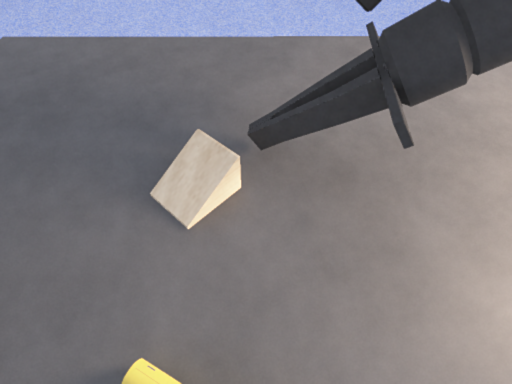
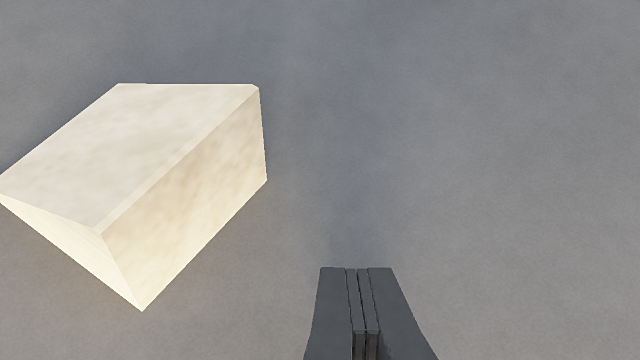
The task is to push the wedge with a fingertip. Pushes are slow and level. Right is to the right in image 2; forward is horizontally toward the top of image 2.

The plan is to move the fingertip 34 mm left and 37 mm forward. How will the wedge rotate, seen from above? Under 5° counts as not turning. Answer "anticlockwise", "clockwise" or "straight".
anticlockwise

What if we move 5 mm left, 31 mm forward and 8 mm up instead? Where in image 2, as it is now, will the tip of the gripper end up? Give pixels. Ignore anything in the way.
(328, 172)
